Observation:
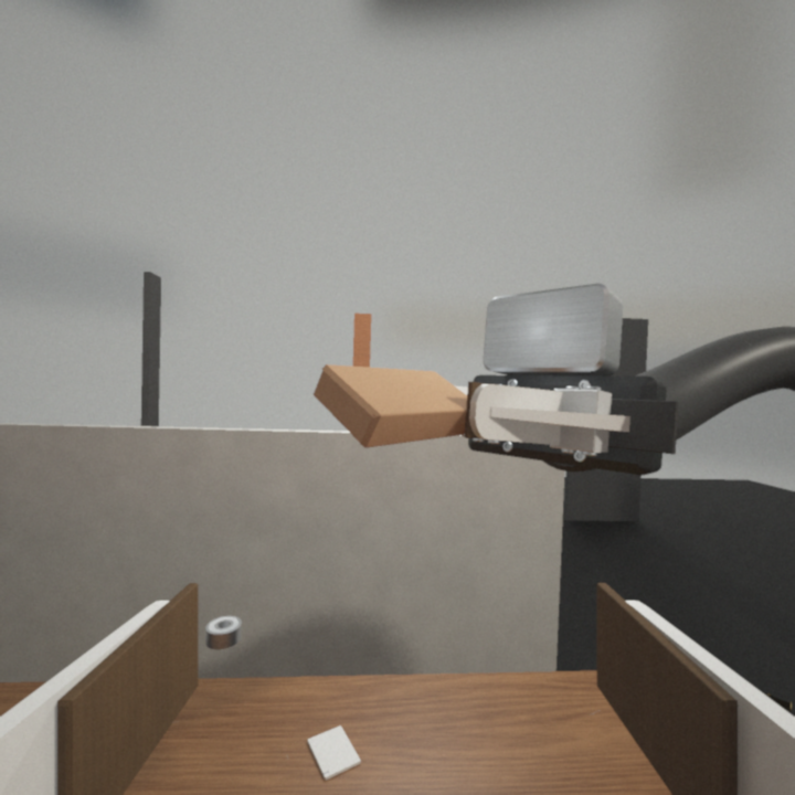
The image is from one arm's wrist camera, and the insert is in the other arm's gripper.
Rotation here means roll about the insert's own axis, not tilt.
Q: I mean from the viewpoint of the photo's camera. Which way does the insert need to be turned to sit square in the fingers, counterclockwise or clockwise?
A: Counterclockwise
